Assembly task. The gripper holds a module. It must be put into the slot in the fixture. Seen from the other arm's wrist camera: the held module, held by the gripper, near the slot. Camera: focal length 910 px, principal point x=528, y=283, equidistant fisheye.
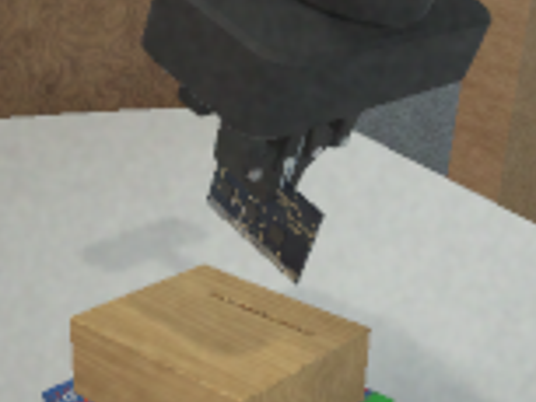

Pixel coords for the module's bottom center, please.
x=250, y=242
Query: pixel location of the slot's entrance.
x=259, y=313
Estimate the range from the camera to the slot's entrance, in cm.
34.3 cm
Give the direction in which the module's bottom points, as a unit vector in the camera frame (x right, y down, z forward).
[-0.43, 0.71, 0.56]
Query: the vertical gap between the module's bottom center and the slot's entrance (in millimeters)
26.4
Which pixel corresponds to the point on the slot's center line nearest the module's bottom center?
x=262, y=247
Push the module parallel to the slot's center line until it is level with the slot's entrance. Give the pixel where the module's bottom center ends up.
x=246, y=308
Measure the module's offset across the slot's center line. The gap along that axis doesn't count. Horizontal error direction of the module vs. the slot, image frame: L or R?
L
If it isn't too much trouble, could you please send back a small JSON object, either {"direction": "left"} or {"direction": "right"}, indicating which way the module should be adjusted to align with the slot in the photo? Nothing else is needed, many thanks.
{"direction": "right"}
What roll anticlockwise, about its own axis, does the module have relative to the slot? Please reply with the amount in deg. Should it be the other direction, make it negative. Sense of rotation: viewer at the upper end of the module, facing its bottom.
-3
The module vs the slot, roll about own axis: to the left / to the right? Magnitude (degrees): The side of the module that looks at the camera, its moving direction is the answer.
3° left
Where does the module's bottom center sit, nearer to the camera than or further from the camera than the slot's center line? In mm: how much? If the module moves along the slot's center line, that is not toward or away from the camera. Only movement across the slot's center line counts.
Unclear from this view: somewhere between 1.0 mm nearer and 12.0 mm further. I'd look again from closer, or from another side.
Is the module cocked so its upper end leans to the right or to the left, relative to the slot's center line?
Right
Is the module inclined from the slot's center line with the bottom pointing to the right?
No
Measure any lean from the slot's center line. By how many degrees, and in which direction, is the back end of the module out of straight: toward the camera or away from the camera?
19°, toward the camera
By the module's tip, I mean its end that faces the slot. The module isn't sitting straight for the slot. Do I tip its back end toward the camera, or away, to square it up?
Away
